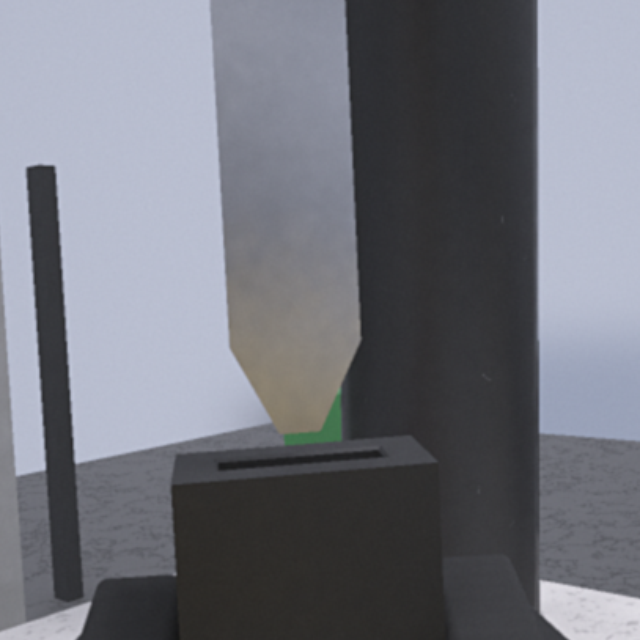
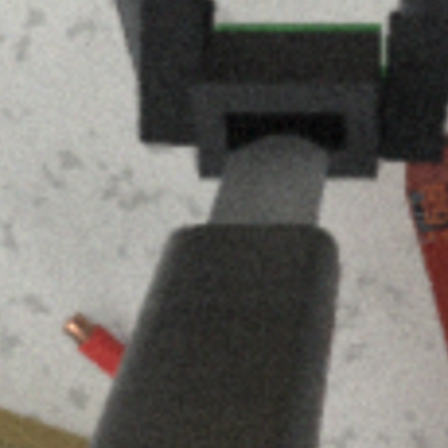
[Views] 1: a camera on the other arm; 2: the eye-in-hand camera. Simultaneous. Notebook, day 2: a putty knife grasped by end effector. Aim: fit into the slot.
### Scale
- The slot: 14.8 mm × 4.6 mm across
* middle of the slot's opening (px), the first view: (301, 457)
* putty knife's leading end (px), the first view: (299, 431)
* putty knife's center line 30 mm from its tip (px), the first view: (282, 93)
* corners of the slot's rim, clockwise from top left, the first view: (217, 459), (377, 446), (386, 456), (217, 470)
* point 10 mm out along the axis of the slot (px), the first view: (295, 347)
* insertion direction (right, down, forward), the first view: [0.04, 1.00, 0.07]
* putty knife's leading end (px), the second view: (284, 138)
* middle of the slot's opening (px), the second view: (285, 132)
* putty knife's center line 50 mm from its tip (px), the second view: (244, 298)
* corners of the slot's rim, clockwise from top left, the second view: (224, 114), (345, 113), (346, 149), (227, 150)
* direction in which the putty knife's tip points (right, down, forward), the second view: [0.00, -0.51, 0.86]
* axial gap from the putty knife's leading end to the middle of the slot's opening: 2 mm
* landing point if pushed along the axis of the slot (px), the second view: (285, 132)
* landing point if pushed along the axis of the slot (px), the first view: (301, 457)
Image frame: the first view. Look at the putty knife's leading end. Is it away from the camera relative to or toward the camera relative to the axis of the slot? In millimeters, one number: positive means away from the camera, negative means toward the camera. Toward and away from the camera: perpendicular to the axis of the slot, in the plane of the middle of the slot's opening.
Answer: 0
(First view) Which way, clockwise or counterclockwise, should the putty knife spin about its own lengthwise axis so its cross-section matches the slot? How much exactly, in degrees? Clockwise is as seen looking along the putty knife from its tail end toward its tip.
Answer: 0 degrees
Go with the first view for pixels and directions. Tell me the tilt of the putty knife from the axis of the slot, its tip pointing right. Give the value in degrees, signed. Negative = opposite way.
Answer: 0
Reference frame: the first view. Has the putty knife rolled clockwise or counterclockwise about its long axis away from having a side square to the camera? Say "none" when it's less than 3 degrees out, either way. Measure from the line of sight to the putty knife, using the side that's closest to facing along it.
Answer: counterclockwise
